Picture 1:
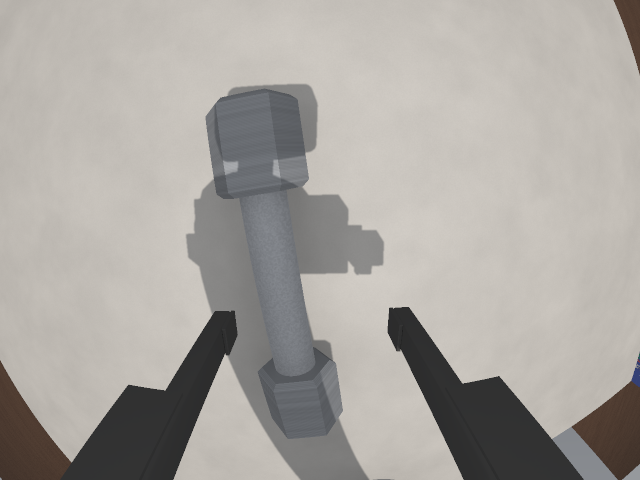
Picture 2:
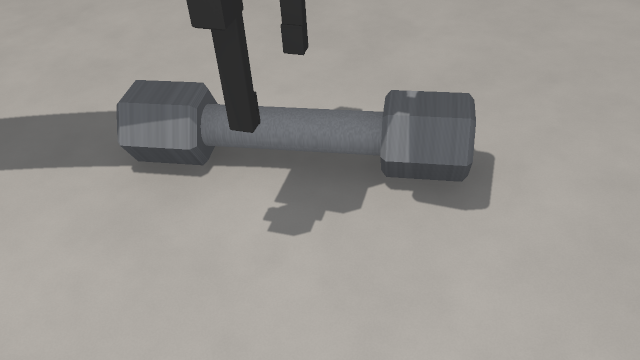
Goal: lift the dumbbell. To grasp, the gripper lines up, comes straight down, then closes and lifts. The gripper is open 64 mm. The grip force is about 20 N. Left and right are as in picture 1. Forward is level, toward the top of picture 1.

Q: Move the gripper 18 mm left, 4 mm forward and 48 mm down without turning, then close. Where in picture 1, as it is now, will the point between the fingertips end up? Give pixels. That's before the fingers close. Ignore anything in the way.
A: [279, 277]

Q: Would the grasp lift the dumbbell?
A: Yes
